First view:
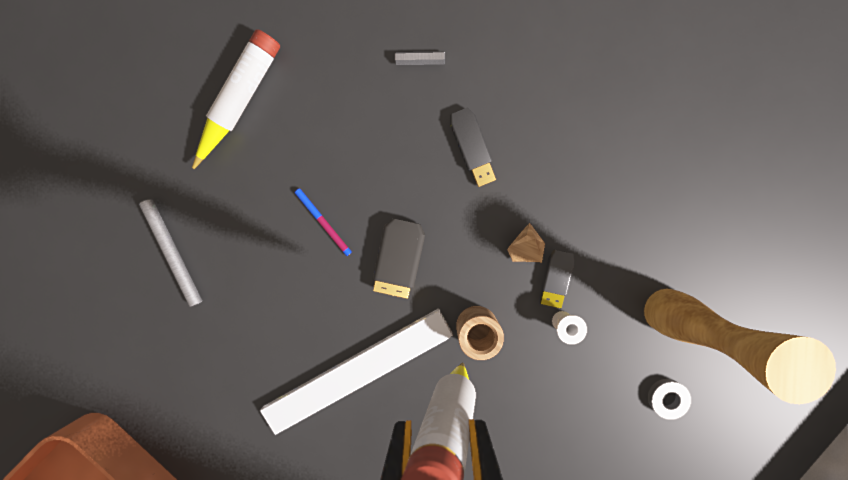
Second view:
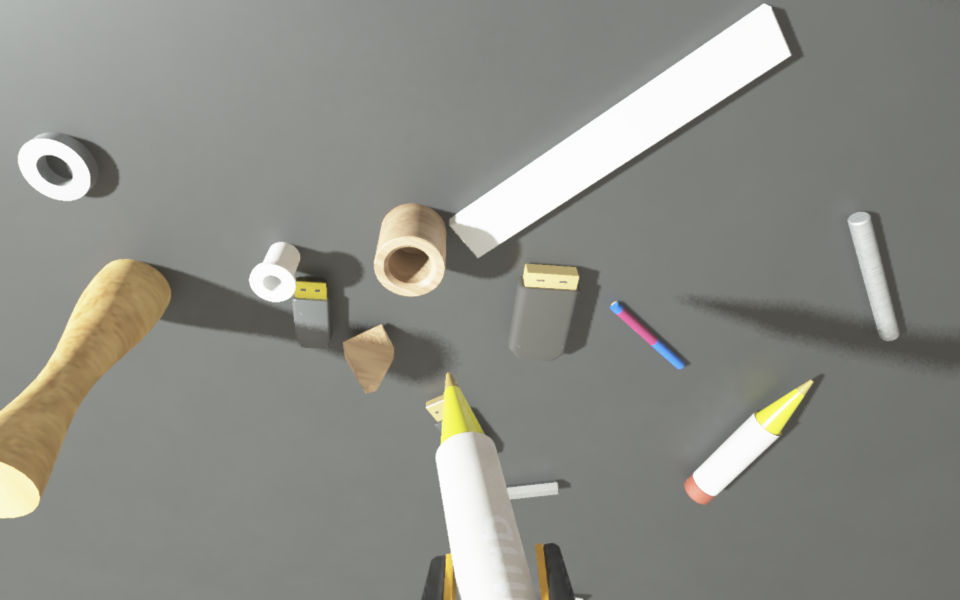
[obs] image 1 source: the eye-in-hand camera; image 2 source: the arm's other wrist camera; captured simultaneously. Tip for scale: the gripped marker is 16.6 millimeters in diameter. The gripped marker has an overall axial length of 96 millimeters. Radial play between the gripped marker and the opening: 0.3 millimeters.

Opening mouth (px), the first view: (481, 338)
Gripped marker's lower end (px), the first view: (462, 364)
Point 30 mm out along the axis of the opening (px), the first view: (486, 354)
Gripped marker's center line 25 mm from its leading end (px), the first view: (457, 385)
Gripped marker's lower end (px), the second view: (448, 374)
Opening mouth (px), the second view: (409, 267)
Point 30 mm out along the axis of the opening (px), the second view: (404, 313)
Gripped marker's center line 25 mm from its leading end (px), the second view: (461, 431)
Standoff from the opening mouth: 59 mm
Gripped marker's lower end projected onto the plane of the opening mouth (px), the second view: (450, 274)
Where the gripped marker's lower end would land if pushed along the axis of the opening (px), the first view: (456, 330)
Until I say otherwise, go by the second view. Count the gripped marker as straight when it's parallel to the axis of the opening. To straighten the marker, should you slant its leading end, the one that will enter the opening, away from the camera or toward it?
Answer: toward
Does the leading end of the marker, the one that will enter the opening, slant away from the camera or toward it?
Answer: away
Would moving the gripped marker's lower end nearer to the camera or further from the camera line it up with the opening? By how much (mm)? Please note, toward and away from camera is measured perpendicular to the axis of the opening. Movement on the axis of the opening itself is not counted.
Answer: 2 mm nearer
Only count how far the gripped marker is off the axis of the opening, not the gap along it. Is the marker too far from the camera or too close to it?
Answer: Too far from the camera, by 2 mm.
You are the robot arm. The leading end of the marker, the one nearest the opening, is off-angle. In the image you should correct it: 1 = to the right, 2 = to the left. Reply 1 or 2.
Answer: 1
